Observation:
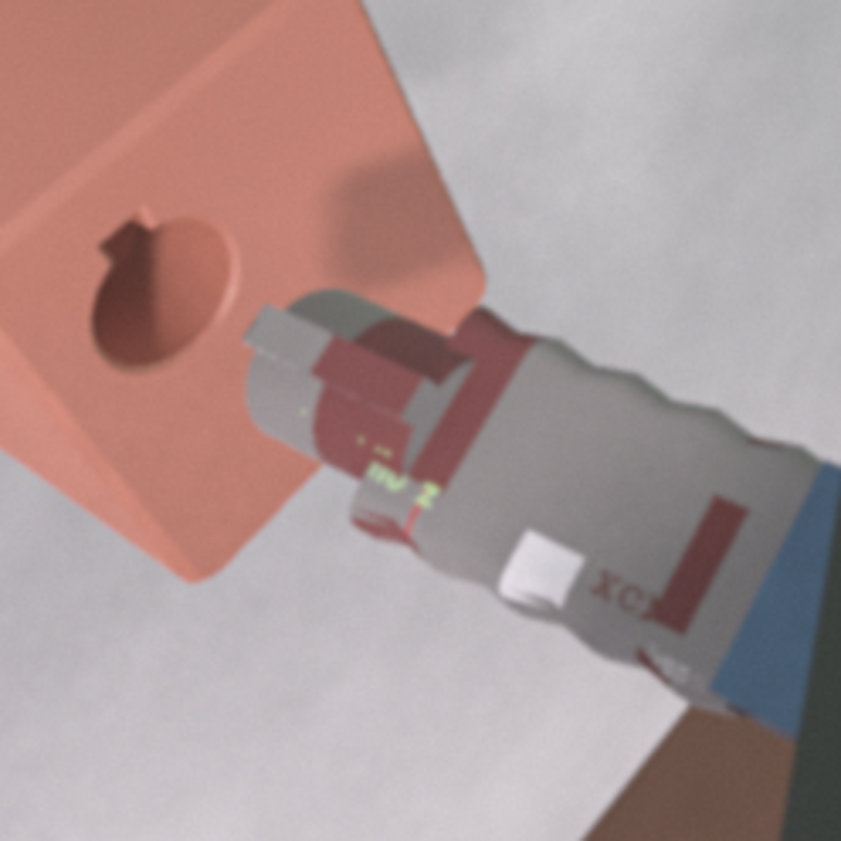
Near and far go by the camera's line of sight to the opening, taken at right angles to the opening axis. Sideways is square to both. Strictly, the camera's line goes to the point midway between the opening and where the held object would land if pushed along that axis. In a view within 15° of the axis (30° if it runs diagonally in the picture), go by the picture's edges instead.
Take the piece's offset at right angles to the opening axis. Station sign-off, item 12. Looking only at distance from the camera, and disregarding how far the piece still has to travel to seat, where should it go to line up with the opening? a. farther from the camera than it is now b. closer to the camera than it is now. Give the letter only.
b
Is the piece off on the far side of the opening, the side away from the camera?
Yes
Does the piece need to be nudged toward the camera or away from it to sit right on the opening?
Toward it
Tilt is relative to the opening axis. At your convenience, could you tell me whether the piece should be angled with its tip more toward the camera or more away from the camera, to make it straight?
Away
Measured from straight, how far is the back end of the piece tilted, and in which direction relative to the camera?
3°, away from the camera
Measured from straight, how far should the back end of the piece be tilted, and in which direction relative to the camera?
3°, toward the camera
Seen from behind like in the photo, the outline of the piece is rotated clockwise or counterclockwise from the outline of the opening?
counterclockwise
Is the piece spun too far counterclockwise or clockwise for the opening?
Counterclockwise
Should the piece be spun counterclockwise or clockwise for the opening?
Clockwise
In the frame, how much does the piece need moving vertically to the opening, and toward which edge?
1.2 mm, toward the bottom edge
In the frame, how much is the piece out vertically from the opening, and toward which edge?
1.2 mm, toward the top edge
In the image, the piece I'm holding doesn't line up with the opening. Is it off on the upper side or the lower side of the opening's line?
upper
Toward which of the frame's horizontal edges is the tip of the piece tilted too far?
Toward the bottom edge
